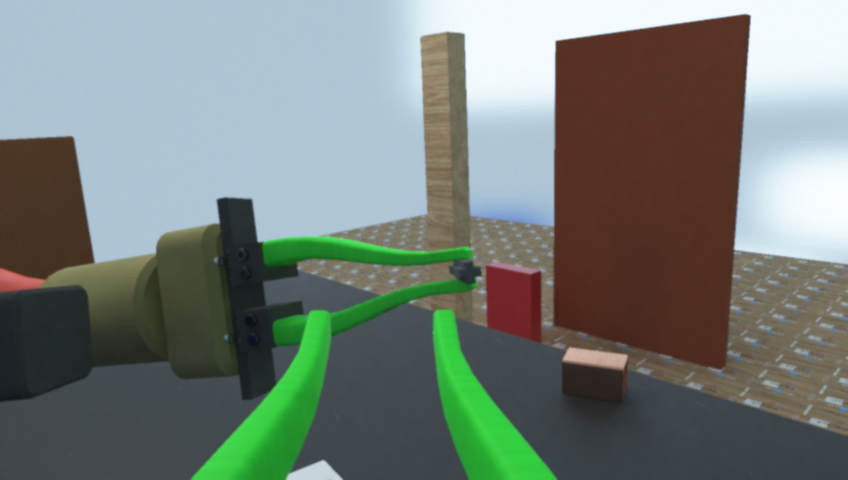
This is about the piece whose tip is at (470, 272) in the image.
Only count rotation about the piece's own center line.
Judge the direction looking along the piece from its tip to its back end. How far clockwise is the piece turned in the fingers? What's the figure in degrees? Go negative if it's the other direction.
0.0
